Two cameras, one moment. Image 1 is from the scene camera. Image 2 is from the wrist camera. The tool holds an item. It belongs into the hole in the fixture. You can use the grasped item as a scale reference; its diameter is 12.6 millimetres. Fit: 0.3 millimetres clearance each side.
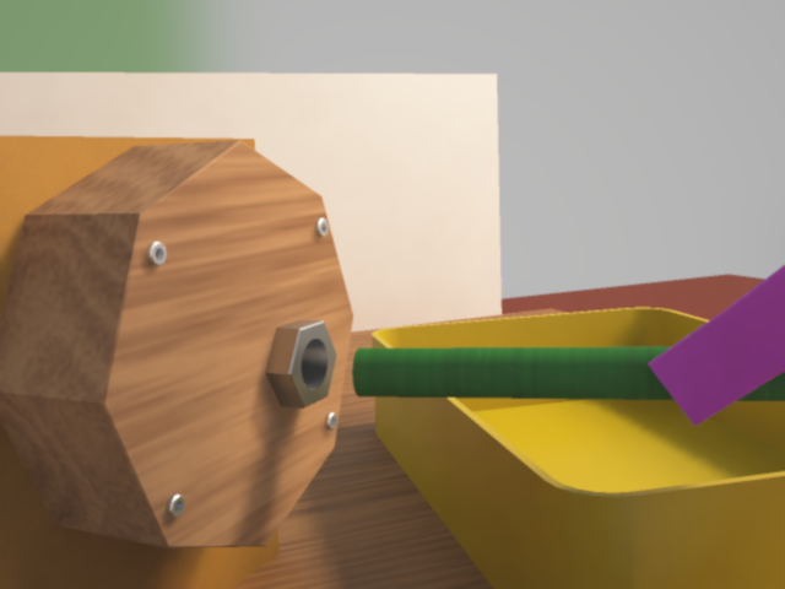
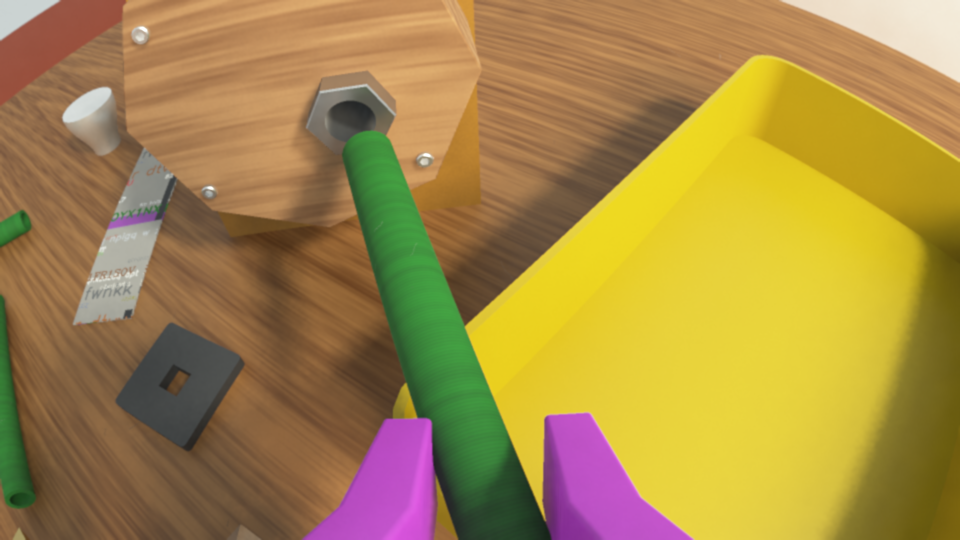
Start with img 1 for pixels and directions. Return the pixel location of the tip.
(359, 372)
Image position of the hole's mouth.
(314, 364)
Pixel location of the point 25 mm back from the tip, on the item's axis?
(454, 372)
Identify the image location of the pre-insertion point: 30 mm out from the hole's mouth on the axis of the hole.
(420, 372)
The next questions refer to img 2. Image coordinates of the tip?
(367, 152)
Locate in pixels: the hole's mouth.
(350, 122)
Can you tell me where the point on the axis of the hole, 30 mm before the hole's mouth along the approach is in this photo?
(345, 201)
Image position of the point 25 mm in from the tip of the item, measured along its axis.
(389, 218)
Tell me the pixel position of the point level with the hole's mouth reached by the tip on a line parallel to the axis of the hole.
(368, 127)
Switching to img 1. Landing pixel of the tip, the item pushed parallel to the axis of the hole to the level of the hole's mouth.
(323, 369)
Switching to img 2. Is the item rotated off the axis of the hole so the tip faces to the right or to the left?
left
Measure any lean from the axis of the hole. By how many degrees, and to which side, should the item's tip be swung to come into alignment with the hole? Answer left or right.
11 degrees, right
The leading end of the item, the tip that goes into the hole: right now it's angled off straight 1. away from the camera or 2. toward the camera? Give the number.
1
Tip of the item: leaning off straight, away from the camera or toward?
Away
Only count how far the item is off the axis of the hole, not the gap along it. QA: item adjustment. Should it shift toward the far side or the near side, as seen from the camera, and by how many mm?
Near side, 1.4 mm
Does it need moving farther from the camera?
No.
